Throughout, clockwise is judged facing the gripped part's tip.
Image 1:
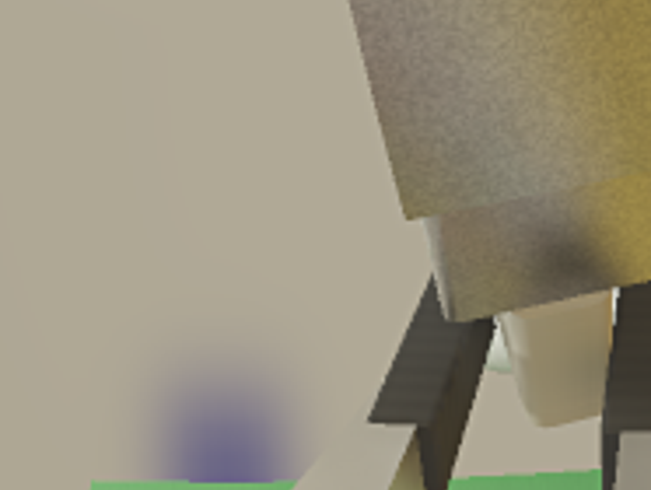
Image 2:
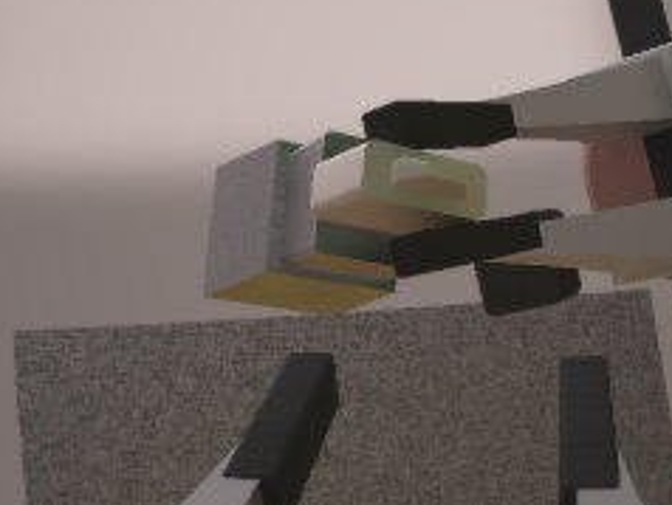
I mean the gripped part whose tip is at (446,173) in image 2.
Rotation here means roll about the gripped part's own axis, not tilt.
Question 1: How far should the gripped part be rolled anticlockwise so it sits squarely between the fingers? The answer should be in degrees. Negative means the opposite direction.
19
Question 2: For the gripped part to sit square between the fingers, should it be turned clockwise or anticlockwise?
Anticlockwise
